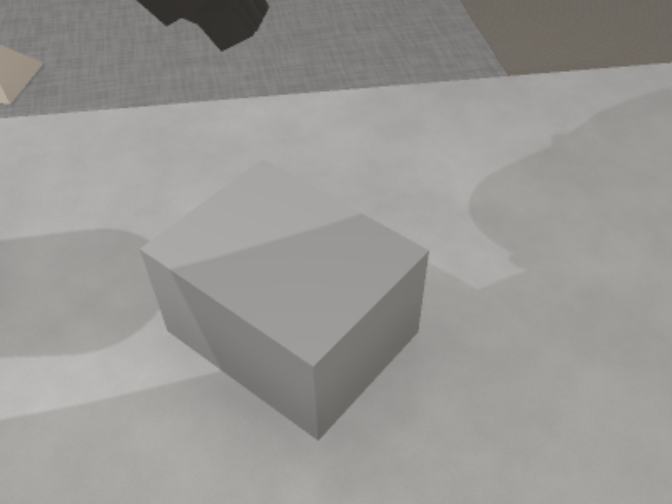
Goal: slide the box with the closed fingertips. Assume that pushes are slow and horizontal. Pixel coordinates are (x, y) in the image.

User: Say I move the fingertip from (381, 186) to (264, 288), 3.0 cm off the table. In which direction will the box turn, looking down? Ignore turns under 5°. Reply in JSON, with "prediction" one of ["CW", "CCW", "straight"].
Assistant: {"prediction": "CCW"}
